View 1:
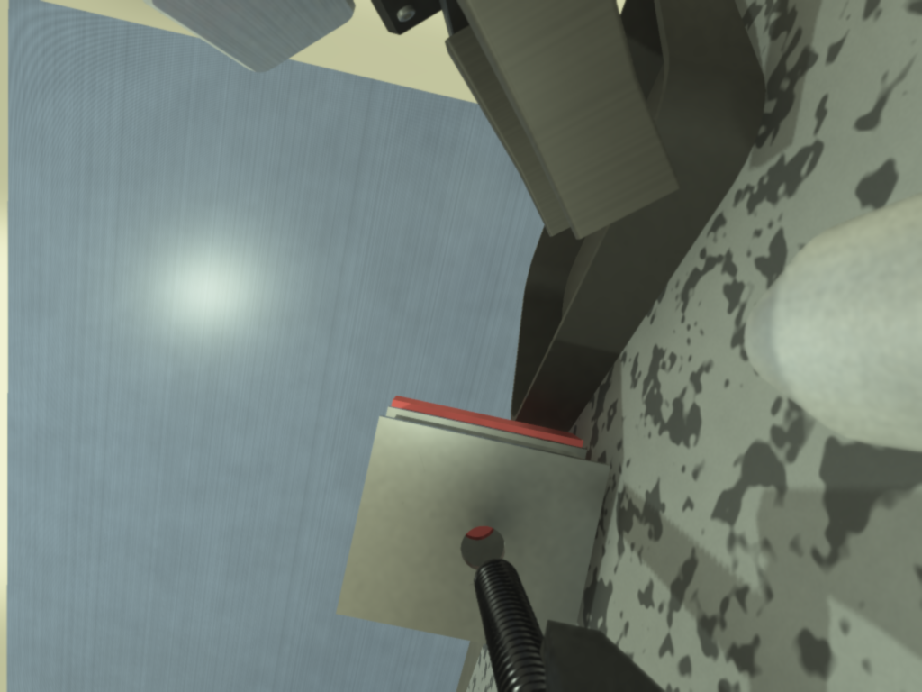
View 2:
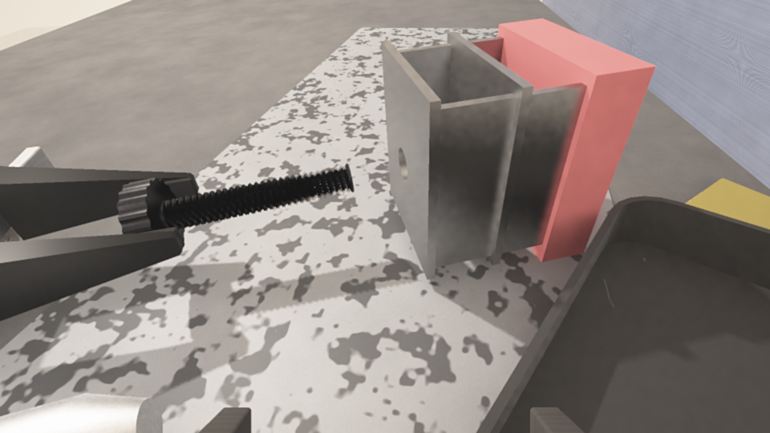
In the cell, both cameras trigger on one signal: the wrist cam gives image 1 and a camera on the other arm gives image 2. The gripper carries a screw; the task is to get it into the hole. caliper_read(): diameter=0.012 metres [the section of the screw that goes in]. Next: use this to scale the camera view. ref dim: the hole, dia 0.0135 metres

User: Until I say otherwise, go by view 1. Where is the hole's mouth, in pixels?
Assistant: [483, 548]

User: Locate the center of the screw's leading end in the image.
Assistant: [495, 579]

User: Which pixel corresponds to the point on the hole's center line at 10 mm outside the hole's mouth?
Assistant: [485, 561]

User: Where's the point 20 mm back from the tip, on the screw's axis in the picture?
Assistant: [507, 616]

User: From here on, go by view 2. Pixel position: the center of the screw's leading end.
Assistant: [351, 177]

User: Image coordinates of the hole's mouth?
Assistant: [402, 164]

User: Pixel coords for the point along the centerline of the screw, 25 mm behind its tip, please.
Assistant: [287, 191]

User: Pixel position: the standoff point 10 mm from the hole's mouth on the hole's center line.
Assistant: [378, 169]

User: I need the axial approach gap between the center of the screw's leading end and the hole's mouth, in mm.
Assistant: 20.8

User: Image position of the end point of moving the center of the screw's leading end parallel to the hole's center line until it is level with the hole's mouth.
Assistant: [402, 168]

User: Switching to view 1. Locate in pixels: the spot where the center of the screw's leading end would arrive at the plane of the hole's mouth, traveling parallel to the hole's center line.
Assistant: [489, 550]

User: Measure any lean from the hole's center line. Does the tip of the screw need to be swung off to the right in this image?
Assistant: Yes.

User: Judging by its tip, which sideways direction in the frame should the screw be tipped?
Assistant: Right

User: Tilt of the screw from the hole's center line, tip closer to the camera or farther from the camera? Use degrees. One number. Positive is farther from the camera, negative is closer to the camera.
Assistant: -1

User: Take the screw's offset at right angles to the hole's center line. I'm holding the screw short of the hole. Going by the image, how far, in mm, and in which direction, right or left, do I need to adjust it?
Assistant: 1.6 mm, left

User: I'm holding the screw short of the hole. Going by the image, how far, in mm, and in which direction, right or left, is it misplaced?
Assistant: 1.6 mm, right

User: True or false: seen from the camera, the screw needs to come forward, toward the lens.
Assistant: True

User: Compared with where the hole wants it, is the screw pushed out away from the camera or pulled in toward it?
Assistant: Pushed out

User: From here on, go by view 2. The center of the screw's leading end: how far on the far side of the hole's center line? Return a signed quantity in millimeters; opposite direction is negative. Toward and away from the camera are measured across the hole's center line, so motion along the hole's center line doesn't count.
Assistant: +1.2
